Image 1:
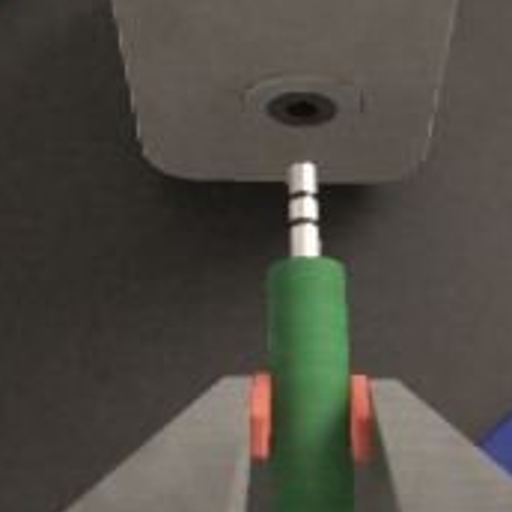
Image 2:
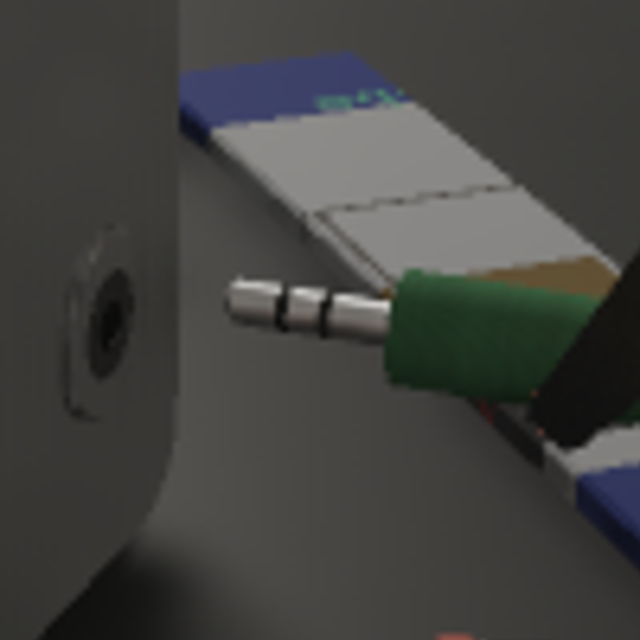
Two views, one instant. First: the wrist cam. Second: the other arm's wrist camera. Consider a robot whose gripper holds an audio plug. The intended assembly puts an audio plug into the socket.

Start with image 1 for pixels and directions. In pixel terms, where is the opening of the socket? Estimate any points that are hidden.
x=302, y=109
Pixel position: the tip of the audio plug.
x=301, y=166
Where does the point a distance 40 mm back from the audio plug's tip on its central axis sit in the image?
x=313, y=487
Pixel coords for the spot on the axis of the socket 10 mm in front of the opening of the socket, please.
x=300, y=179
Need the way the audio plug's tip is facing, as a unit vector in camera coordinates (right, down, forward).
[-0.05, -0.95, 0.31]
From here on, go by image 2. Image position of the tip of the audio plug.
x=230, y=300
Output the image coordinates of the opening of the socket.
x=110, y=324
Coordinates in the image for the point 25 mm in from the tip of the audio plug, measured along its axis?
x=539, y=349
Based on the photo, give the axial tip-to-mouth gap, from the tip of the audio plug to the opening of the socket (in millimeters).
10 mm
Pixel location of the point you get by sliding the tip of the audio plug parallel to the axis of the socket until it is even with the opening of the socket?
x=110, y=278
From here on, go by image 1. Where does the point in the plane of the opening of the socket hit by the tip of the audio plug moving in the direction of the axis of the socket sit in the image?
x=303, y=93
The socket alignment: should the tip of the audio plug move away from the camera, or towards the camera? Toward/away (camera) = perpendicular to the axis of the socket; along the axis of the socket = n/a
away
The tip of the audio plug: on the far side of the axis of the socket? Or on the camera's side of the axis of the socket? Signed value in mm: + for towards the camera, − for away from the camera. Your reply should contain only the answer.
4
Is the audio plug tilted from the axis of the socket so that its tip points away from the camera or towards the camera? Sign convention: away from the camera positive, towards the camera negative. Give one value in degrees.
1
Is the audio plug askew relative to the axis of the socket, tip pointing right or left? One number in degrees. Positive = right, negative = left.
-3
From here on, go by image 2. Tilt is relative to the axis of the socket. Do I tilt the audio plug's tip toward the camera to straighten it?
No.
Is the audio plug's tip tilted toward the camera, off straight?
Yes.
